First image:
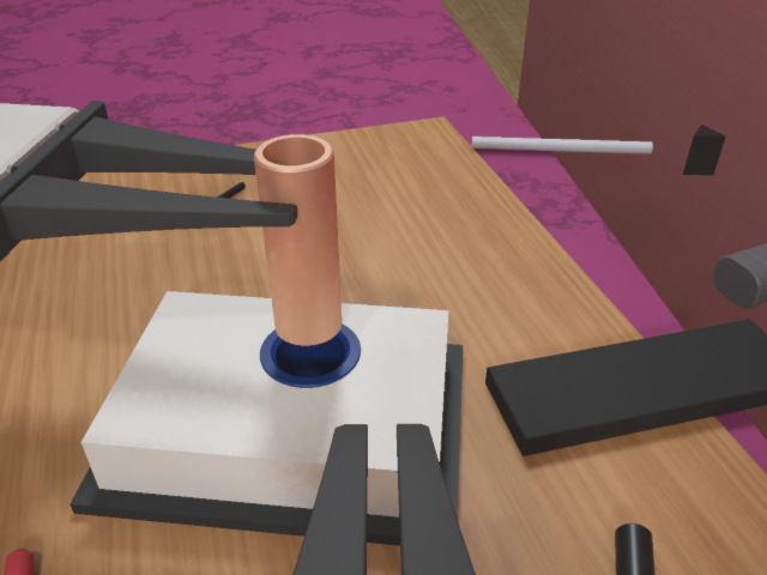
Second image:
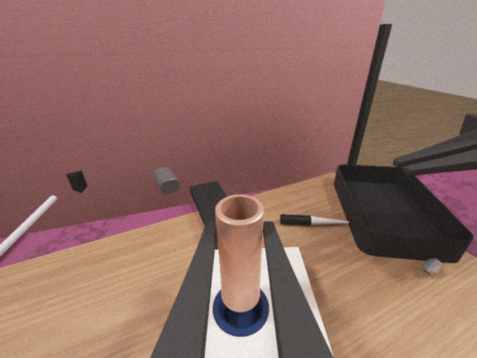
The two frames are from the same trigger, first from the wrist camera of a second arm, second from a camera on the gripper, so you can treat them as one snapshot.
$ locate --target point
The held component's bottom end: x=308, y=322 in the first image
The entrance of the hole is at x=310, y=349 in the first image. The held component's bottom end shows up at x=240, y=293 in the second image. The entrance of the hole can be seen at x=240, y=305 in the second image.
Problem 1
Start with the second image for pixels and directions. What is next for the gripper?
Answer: It's lined up and straight, so push it straight in.
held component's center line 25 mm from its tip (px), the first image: x=304, y=274
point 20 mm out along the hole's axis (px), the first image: x=307, y=313
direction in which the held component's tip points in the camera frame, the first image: [0.00, 0.79, 0.61]
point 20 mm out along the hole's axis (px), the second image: x=240, y=288
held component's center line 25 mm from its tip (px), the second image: x=240, y=270
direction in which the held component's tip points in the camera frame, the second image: [0.01, 0.87, 0.50]
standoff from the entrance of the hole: 14.8 mm
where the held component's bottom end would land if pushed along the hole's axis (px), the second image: x=240, y=305
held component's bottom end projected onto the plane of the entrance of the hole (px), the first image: x=310, y=349
